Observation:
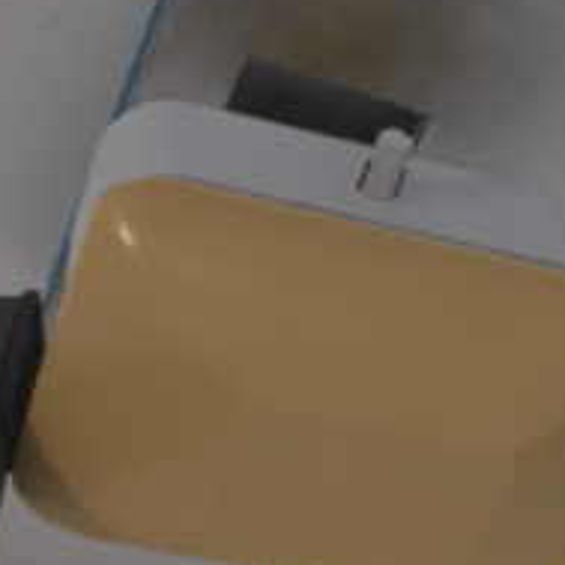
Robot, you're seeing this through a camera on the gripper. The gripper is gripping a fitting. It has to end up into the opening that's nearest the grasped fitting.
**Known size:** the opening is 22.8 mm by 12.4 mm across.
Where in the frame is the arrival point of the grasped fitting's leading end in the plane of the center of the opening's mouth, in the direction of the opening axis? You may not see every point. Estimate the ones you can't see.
[320, 134]
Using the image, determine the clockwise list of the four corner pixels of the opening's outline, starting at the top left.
[245, 60], [432, 122], [392, 203], [210, 145]
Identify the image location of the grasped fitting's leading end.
[319, 174]
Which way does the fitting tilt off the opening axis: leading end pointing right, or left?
Left
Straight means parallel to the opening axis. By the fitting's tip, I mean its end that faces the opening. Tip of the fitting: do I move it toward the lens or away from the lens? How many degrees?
Toward the lens, 2°
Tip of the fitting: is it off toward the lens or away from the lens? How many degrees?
Away from the lens, 2°
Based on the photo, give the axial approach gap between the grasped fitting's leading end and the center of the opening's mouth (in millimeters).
8
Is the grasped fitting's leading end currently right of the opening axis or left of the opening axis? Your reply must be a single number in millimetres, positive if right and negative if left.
0
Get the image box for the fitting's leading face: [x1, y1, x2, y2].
[226, 117, 413, 228]
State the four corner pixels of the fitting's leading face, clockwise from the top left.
[252, 117], [413, 157], [384, 228], [226, 191]
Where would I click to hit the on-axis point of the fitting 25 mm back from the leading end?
[336, 310]
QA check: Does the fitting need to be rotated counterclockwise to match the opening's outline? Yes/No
No
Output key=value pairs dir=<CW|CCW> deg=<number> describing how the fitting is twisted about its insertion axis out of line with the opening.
dir=CCW deg=3
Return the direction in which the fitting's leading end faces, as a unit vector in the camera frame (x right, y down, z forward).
[-0.08, -0.46, 0.88]
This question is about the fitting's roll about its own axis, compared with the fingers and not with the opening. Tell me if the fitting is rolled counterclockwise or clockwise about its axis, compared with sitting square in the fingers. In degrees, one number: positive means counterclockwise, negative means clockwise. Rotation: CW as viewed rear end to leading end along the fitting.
-19
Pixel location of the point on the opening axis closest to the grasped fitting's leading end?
[319, 173]
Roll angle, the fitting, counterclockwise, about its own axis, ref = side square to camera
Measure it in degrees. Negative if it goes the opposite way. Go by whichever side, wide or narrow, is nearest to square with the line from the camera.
-24
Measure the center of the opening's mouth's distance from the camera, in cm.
19.3 cm
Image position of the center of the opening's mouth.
[320, 133]
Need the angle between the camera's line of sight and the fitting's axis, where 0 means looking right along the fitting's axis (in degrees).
33
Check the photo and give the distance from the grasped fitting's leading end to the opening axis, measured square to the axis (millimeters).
0
